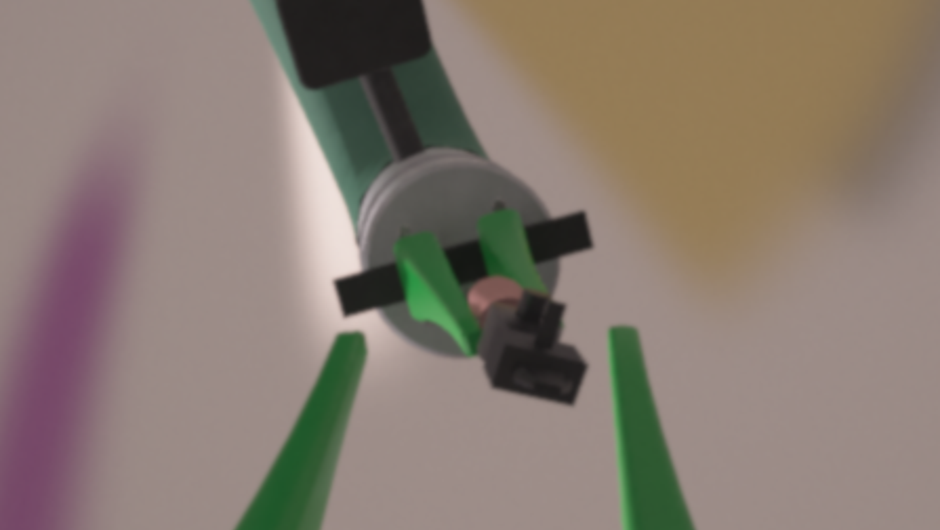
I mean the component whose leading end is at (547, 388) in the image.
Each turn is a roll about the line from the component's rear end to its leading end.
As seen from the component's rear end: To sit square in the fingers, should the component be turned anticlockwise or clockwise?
Clockwise

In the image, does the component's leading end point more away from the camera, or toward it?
Toward

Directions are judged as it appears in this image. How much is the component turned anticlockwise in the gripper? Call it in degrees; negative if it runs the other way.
-31
